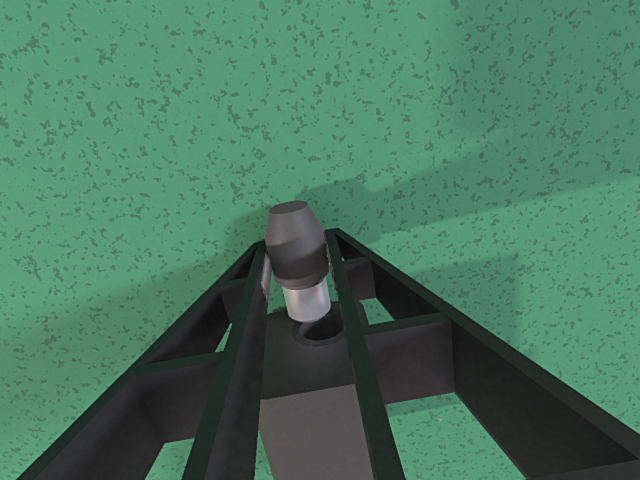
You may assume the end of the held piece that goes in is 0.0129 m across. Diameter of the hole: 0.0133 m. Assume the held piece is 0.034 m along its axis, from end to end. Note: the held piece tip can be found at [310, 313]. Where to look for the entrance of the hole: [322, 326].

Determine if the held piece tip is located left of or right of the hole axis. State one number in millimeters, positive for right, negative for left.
-2.6

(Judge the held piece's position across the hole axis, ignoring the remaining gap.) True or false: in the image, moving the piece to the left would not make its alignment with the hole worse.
False

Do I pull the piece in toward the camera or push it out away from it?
Pull it in toward the camera, 5.2 mm.

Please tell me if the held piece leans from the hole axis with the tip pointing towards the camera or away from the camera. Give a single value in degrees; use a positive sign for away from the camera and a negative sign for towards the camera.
0

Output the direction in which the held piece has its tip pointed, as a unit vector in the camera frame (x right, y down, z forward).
[0.17, 0.91, 0.37]

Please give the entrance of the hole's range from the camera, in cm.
11.8 cm

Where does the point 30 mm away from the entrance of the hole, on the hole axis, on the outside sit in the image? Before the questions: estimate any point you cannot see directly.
[303, 231]

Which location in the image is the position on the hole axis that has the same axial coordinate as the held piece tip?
[321, 321]

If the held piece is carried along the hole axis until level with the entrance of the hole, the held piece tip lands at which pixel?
[311, 318]

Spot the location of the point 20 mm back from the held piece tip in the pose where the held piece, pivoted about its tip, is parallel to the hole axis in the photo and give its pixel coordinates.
[298, 254]

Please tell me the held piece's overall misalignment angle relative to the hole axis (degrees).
0
